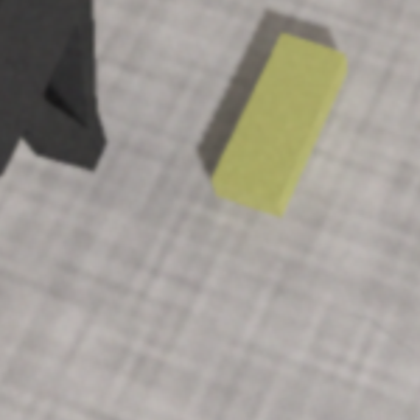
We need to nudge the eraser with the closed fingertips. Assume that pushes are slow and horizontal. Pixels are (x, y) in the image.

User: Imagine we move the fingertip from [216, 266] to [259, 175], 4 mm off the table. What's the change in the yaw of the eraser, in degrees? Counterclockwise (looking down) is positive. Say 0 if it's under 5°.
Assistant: 0

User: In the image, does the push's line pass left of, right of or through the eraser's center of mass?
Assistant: Through it

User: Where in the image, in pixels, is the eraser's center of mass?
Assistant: [281, 123]

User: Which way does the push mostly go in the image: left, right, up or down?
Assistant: up
